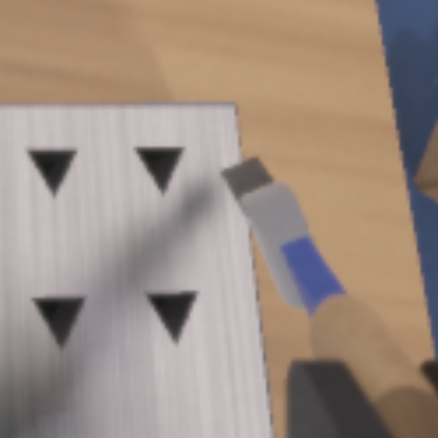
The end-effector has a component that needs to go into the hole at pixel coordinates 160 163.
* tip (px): [242, 173]
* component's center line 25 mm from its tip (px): [292, 252]
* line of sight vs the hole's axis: 19°
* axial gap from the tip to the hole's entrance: 6.1 mm
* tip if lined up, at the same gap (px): [176, 156]
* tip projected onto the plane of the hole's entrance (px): [224, 179]

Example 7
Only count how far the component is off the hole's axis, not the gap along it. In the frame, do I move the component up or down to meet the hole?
up

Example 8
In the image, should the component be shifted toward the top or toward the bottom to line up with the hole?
Toward the top

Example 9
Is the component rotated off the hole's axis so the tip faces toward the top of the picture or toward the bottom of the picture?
up

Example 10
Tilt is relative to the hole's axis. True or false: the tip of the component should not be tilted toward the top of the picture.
True

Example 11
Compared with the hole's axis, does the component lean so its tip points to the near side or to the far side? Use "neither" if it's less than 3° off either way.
far side

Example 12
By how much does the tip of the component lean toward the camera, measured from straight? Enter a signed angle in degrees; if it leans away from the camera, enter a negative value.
-19°

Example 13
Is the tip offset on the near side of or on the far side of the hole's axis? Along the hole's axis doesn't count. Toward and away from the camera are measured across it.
far side

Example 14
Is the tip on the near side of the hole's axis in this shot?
no

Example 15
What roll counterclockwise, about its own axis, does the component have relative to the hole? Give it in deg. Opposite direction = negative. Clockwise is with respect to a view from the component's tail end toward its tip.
23
